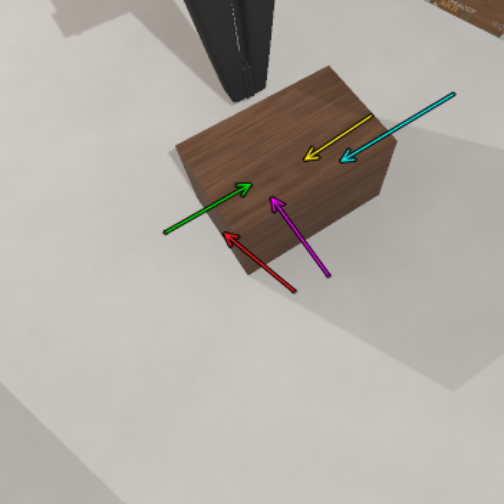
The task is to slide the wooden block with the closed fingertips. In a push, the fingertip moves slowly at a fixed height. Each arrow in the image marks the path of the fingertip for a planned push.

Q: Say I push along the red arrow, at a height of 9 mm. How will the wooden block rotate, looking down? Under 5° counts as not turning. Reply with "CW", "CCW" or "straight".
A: CW
